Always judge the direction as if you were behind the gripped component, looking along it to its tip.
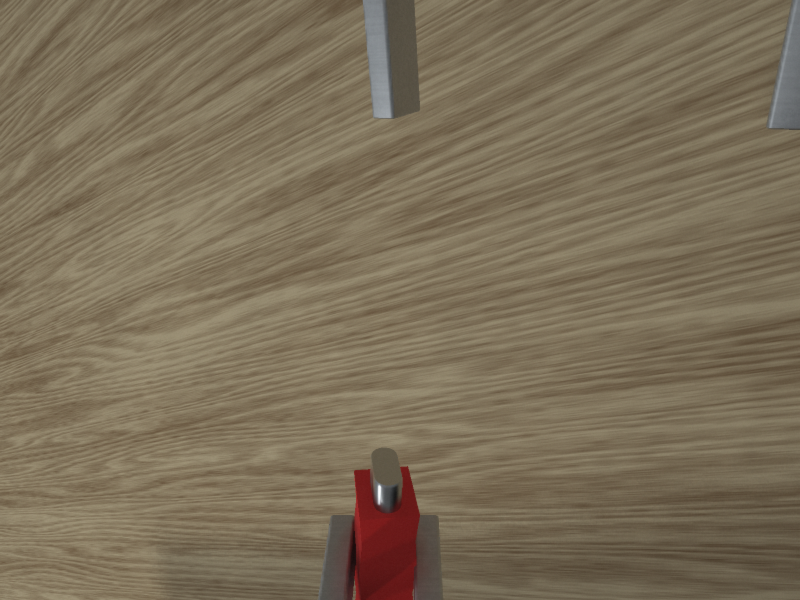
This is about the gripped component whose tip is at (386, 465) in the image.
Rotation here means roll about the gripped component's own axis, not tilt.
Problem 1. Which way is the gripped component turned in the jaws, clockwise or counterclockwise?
clockwise
